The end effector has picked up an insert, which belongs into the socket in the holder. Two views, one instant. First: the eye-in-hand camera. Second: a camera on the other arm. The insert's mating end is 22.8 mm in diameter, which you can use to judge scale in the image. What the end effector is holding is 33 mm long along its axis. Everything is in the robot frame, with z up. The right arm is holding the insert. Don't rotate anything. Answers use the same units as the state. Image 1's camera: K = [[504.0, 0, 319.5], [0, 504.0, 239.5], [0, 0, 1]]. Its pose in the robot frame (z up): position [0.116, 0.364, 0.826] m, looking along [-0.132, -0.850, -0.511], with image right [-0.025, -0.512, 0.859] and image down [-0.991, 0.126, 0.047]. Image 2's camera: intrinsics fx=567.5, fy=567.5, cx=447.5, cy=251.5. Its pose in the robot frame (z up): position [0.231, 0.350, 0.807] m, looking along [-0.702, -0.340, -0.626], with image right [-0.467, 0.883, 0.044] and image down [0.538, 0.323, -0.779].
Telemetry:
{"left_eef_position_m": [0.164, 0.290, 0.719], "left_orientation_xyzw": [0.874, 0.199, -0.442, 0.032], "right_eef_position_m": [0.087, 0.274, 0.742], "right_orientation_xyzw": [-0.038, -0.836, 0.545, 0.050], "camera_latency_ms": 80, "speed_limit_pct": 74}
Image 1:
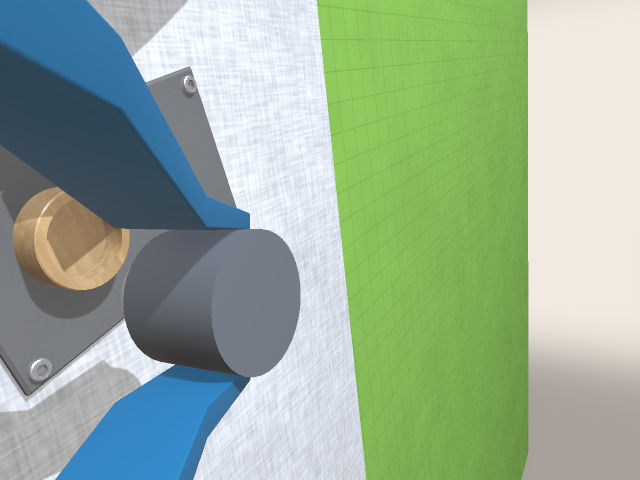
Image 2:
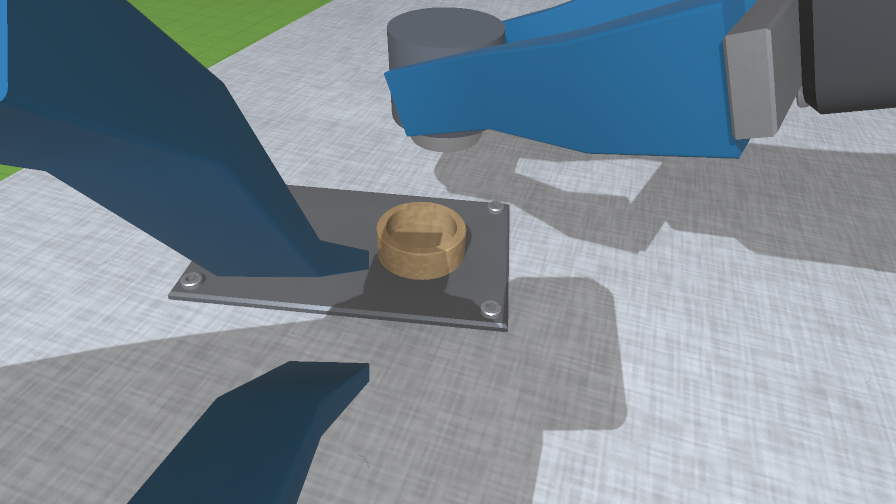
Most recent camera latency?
80 ms
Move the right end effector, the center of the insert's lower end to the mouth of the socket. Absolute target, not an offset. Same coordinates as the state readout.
[0.100, 0.273, 0.714]
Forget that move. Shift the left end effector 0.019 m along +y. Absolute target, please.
[0.164, 0.309, 0.719]
